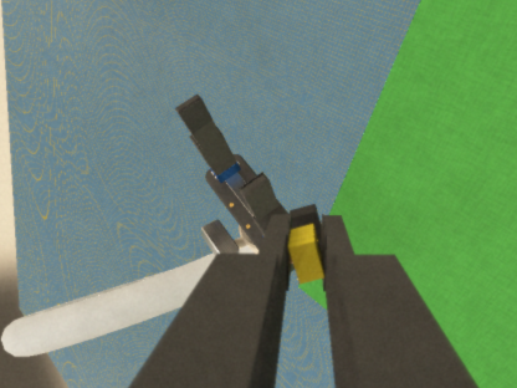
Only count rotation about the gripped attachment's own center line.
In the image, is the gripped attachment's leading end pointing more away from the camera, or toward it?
away
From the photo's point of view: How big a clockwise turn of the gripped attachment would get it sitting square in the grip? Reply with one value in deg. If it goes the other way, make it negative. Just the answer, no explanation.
16
